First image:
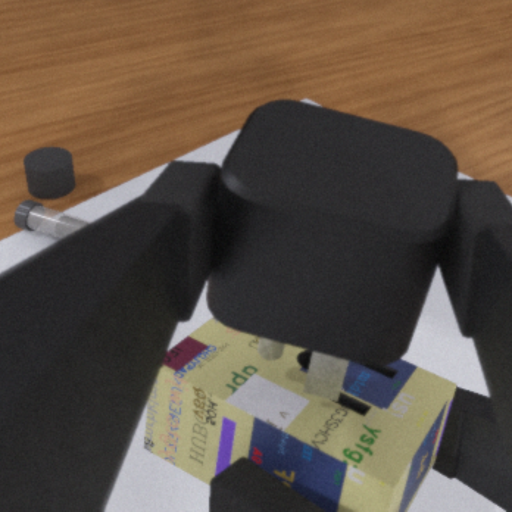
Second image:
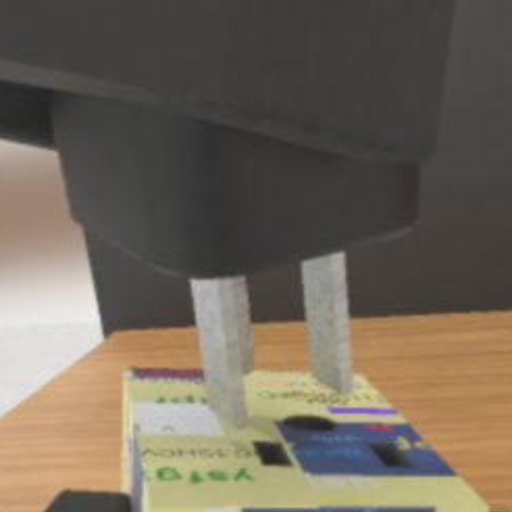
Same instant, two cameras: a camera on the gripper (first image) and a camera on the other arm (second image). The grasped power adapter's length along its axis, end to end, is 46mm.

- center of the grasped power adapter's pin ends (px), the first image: [300, 360]
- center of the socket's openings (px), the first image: [339, 372]
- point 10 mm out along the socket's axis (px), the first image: [348, 329]
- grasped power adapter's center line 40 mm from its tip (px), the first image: [339, 192]
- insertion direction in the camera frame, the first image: [-0.18, 0.91, 0.37]
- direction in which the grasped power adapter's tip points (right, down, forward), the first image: [-0.19, 0.80, 0.57]
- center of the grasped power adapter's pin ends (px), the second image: [259, 388]
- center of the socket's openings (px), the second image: [321, 439]
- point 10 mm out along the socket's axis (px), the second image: [329, 348]
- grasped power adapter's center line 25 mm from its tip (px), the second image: [232, 155]
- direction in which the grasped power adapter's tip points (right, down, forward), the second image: [0.06, 0.87, 0.49]
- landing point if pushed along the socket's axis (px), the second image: [257, 422]
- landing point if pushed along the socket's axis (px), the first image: [297, 376]
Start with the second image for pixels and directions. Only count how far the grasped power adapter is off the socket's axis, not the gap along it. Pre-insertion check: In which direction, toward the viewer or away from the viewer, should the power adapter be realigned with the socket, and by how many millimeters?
Toward the viewer, 4.4 mm
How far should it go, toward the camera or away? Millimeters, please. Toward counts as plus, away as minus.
+4.4 mm
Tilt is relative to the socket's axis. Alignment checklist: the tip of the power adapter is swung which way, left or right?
right
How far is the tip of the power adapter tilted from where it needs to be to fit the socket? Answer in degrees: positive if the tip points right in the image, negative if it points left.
+9°
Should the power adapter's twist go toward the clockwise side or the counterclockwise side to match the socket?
clockwise
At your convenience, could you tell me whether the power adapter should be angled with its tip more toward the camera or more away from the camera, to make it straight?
Toward
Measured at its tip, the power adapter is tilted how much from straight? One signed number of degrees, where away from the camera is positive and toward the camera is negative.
+9°
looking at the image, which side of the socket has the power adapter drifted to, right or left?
left
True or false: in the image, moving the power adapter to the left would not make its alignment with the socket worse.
False
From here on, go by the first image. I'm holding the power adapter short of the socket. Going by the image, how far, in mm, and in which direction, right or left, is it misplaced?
7.6 mm, left
